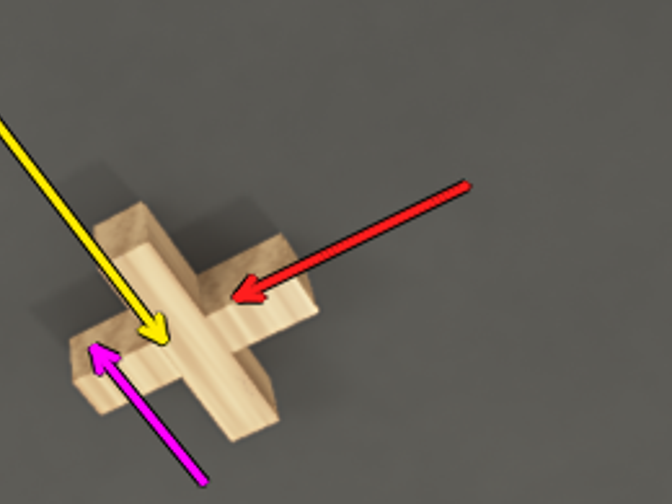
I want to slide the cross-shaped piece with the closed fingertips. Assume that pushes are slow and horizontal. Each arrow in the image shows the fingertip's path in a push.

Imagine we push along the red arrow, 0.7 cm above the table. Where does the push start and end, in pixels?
From [465, 185] to [238, 297]

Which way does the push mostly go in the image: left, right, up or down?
left

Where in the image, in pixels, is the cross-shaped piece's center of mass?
[189, 326]

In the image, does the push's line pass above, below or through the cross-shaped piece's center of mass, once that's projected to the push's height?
Through it

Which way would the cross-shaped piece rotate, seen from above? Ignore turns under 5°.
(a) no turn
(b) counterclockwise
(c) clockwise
a
